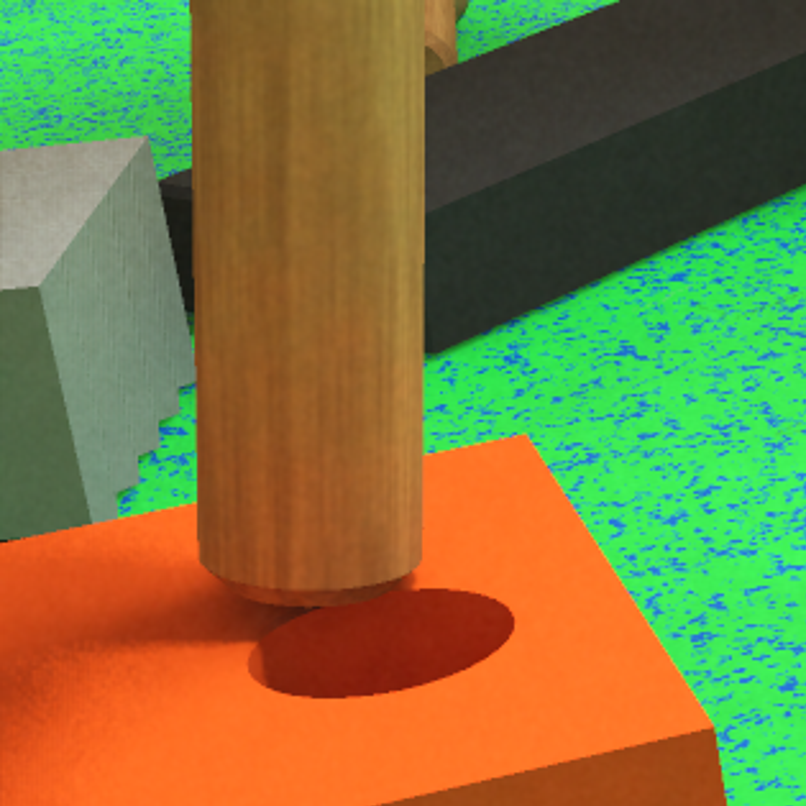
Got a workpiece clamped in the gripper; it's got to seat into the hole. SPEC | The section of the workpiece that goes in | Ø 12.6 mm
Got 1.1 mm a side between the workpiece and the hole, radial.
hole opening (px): (381, 642)
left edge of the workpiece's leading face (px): (225, 581)
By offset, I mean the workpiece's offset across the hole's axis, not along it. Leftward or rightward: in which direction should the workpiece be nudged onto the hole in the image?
Rightward
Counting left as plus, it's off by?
3.2 mm
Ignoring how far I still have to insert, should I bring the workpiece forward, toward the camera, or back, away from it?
I should bring it forward.
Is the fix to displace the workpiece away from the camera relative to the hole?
No
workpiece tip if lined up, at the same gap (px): (378, 626)
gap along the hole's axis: 1.0 mm
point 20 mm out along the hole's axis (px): (315, 302)
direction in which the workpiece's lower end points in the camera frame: [-0.07, 0.94, 0.33]
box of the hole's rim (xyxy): [247, 589, 514, 698]
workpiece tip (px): (310, 580)
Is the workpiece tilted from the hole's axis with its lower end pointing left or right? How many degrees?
left, 10°
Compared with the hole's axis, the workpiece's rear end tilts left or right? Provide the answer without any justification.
right
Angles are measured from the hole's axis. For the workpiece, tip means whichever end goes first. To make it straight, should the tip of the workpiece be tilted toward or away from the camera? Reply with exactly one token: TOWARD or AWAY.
AWAY
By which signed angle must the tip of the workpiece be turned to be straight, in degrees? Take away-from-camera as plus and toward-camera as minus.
+2°
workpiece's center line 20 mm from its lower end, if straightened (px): (244, 248)
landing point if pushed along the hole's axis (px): (314, 595)
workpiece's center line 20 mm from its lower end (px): (309, 239)
